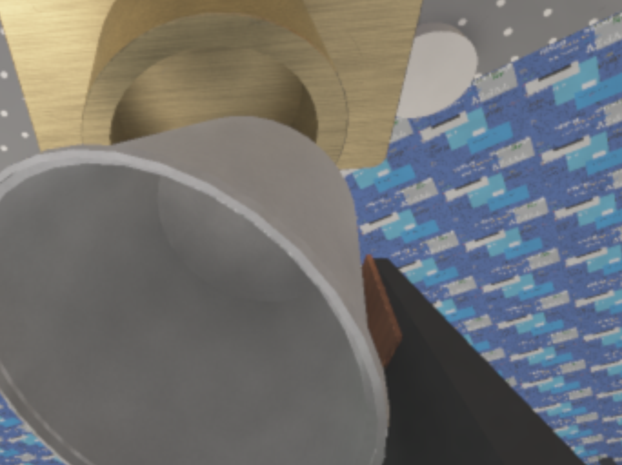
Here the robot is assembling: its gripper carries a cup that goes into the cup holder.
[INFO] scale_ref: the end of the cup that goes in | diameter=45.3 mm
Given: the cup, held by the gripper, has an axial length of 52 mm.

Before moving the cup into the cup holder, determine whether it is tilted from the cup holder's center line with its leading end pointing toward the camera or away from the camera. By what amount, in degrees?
Away, 18.1°
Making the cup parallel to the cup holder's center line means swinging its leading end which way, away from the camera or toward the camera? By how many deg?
Toward, 18.1°
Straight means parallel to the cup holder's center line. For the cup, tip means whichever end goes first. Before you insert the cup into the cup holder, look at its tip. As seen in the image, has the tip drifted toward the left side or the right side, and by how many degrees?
The right side, 22.9 degrees
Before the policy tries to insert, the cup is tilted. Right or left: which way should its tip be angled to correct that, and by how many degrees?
Left, 22.9 degrees
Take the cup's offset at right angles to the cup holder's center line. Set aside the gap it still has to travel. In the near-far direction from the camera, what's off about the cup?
It's too far from the camera.
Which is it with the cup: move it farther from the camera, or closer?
Move it closer to the camera, 5.9 mm.
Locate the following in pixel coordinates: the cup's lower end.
(247, 216)
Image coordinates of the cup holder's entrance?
(212, 143)
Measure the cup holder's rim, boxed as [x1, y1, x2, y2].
[109, 45, 317, 218]
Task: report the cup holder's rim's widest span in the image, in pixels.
209 px
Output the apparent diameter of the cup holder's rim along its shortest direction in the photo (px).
171 px
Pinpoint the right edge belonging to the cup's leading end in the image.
(356, 221)
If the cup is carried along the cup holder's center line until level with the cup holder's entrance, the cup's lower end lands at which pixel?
(238, 159)
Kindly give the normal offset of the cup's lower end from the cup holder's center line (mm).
8.2 mm
